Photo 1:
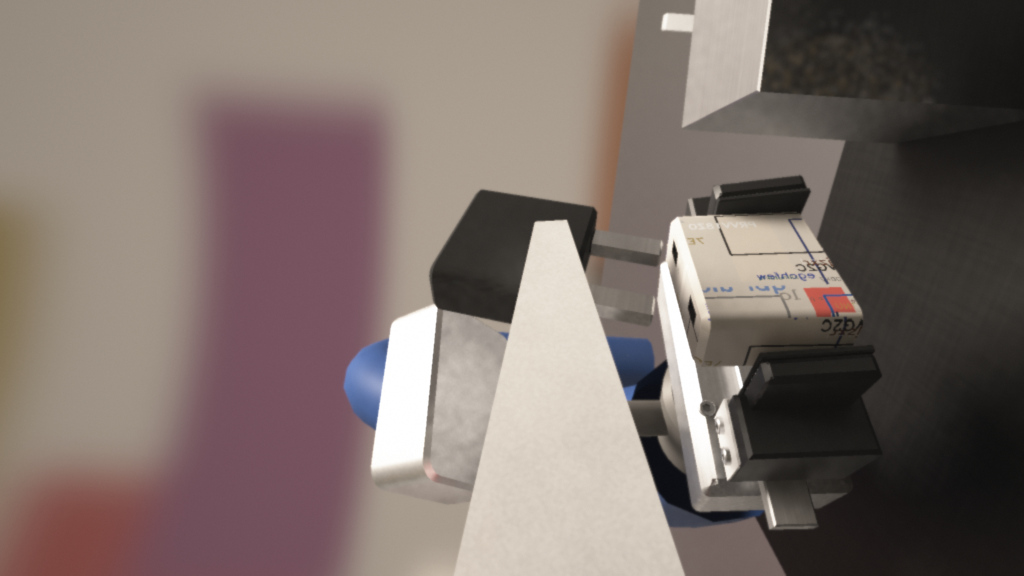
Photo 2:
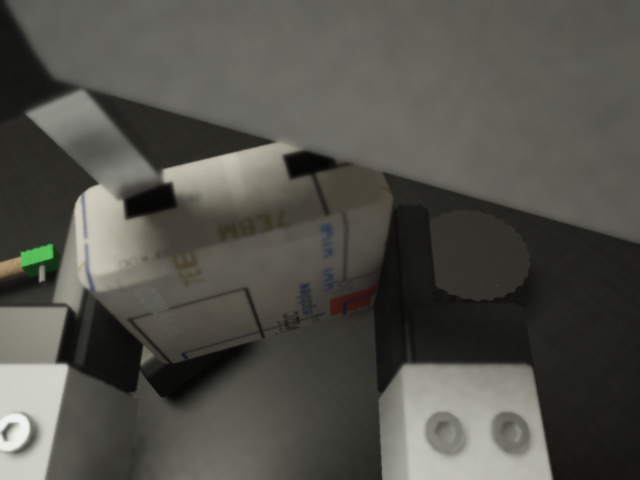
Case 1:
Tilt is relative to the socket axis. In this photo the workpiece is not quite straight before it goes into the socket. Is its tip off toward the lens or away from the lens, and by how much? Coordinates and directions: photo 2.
Toward the lens, 5°

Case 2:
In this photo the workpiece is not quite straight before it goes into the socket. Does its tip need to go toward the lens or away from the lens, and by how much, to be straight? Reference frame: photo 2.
Away from the lens, 5°

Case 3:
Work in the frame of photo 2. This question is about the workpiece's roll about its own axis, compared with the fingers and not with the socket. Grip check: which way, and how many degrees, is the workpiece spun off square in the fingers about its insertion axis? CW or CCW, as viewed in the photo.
CCW 14°

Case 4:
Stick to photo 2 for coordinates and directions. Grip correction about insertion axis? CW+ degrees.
+14°

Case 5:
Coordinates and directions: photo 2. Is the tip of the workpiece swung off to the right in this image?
Yes.
